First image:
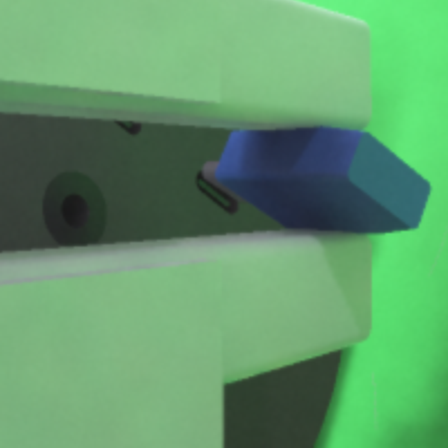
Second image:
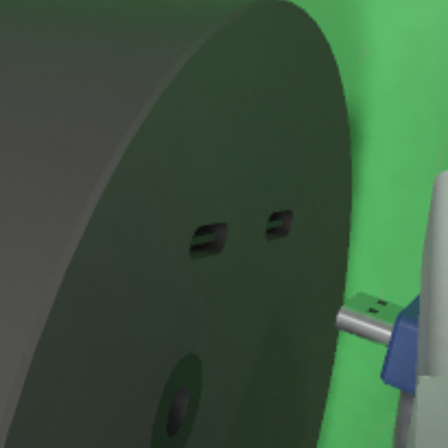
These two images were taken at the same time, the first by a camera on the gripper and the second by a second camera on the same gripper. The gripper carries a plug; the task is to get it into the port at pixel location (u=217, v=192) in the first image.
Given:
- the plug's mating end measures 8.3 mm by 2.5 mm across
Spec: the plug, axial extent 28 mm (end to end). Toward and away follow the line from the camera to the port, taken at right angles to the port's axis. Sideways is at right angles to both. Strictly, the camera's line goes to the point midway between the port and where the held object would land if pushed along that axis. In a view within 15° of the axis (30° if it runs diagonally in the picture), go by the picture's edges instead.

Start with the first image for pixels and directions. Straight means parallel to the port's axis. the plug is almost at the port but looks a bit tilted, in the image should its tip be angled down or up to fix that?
its tip should be angled down.
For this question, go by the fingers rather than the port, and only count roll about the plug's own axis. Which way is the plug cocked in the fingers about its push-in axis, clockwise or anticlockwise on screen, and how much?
clockwise, 28°
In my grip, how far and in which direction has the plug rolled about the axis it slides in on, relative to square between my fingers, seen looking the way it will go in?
28° clockwise
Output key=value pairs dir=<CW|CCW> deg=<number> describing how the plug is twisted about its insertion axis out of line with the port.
dir=CCW deg=5
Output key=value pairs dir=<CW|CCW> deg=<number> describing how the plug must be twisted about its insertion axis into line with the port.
dir=CW deg=5
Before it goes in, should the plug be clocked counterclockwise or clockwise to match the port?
clockwise
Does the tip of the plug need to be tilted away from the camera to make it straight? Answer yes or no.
no
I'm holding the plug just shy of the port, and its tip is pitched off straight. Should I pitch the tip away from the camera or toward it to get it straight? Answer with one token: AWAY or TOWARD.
TOWARD
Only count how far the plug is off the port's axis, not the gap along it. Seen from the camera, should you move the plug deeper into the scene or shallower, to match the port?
Deeper
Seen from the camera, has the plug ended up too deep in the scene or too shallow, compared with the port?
Too shallow
